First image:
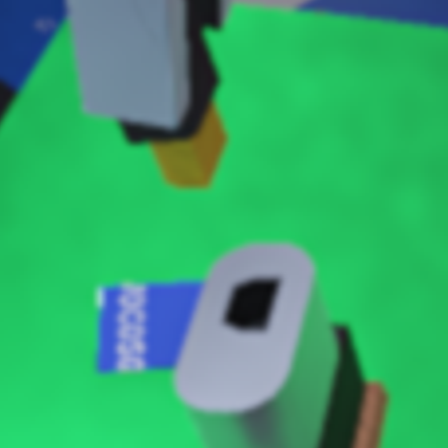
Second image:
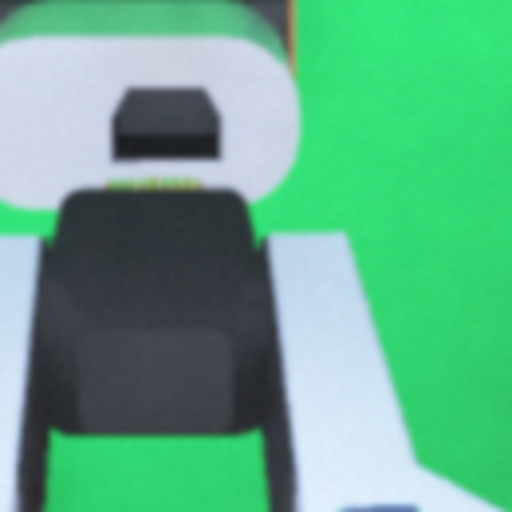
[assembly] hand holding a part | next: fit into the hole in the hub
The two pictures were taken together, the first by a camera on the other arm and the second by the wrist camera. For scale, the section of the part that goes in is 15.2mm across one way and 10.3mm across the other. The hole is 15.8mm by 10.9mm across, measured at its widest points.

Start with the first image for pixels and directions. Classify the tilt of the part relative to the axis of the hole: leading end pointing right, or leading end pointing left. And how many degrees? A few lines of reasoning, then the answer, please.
Leading end at (196, 165)
10 mm back along its center line: (181, 127)
If it were straight, that would be at (183, 128)
The difference has a component of 1.5 px left
At about 4.98 px/mm, that's 1.5 / 4.98 = 0.3 mm
Its tail end leans asin(0.3 / 10) = 2° that way, so its leading end points right
Answer: 2 degrees right
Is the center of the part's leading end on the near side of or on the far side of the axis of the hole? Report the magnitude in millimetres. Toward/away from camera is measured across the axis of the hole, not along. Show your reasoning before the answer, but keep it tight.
The first image: leading end at (196, 165), hole at (251, 303)
The second image: leading end at (153, 219), hole at (166, 124)
Let g be the gap along the axis, d the offset away from the first image's camera, and s the offset to the right in the first image
s ≈ -0.8 mm
In the first image it looks 30.5 mm out along the axis: 0.71 g + 0.71 d = 30.5
In the second image it looks -1.0 mm across the axis (right is positive): 0.86 d + 0.52 s = -1.0
Solving: g = 43.6 mm, d = -0.7 mm
Answer: 0.7 mm to the near side
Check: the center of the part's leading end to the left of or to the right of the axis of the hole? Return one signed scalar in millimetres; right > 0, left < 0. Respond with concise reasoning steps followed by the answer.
Leading end at (196, 165), hole at (251, 303)
Gap along the axis ≈ 43.9 mm
Pushed straight in, it lands at (248, 307)
Its miss has a component of 3.6 px left
Scale that way ≈ 4.34 px/mm
Offset = 3.6 / 4.34 = 0.8 mm
Answer: -0.8
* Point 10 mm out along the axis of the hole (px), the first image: (240, 274)
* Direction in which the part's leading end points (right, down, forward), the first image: [0.21, 0.74, 0.64]
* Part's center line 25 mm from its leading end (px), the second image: (154, 286)
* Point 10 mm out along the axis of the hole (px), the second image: (165, 143)
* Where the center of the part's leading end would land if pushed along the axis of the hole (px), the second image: (159, 122)
